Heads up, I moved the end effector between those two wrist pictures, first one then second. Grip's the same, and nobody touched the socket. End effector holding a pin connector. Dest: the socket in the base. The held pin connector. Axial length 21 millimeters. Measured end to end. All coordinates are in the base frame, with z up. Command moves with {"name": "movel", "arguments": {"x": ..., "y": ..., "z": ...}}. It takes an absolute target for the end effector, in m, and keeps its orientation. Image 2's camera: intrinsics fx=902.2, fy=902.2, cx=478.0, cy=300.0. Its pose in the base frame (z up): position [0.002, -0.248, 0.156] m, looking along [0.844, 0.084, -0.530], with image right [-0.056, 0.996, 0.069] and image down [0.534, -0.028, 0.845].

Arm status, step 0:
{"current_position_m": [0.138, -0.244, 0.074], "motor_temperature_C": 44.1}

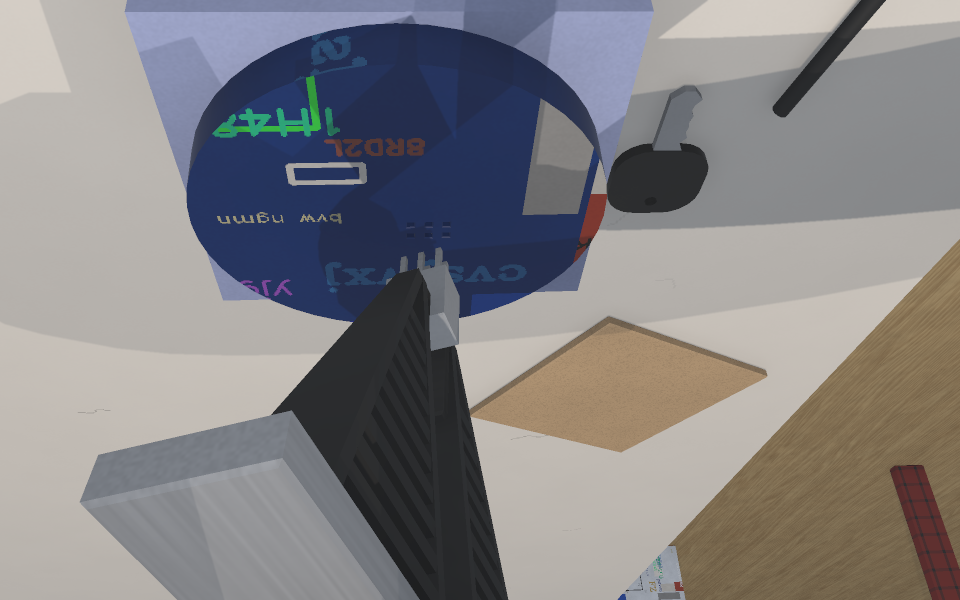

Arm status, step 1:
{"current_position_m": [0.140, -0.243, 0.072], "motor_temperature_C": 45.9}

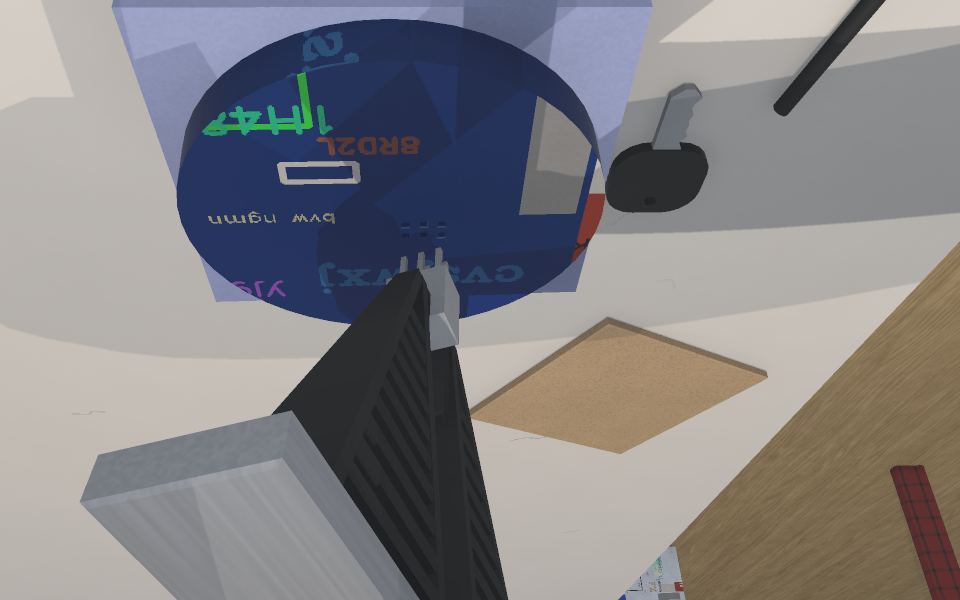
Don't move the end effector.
{"name": "movel", "arguments": {"x": 0.140, "y": -0.243, "z": 0.072}}

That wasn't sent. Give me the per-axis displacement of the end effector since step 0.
[0.002, 0.001, -0.002]

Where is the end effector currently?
[0.140, -0.243, 0.072]
